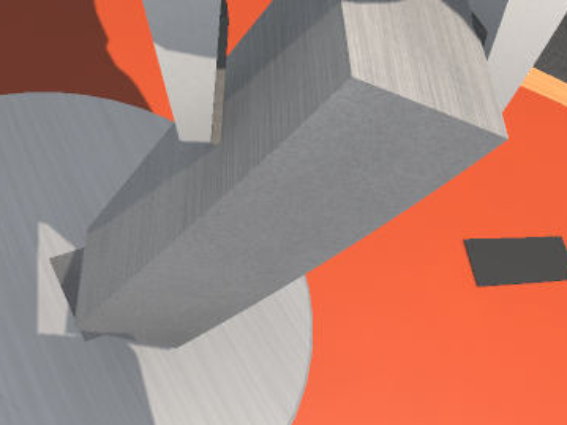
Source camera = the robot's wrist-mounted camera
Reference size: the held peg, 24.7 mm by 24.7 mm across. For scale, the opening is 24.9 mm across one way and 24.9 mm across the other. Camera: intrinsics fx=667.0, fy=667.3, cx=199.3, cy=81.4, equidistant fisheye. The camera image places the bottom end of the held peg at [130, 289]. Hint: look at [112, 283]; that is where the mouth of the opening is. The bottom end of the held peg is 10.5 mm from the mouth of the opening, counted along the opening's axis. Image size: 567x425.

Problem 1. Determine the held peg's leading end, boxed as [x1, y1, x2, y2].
[73, 229, 181, 348]

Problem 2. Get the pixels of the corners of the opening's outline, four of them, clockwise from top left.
[48, 258], [137, 230], [178, 307], [85, 341]

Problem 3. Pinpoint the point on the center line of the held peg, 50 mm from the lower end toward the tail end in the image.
[234, 200]

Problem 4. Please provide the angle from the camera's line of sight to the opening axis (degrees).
28°

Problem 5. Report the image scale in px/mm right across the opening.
4.0

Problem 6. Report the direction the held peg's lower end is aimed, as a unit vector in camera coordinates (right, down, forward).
[-0.44, 0.55, 0.71]

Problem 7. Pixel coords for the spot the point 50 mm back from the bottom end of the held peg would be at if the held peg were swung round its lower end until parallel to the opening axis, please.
[149, 155]

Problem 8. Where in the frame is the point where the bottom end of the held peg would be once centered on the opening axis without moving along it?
[114, 263]

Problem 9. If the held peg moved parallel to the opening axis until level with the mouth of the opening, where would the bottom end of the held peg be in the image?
[128, 308]

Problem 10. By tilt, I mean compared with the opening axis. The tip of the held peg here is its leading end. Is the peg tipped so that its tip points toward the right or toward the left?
Its tip points toward the left.

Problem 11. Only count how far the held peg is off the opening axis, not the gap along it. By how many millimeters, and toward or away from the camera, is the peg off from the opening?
7 mm toward the camera.

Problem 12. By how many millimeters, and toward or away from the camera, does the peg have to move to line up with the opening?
7 mm away from the camera.

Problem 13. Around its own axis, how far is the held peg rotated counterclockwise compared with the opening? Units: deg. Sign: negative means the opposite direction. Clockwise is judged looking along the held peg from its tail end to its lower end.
-28

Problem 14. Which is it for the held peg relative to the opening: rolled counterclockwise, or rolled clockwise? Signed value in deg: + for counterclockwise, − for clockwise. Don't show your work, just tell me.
-28

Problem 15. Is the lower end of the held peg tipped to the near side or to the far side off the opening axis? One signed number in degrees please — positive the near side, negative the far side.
-7

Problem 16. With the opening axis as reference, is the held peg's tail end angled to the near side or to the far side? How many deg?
near side, 7°

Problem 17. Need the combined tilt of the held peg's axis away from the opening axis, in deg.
19°
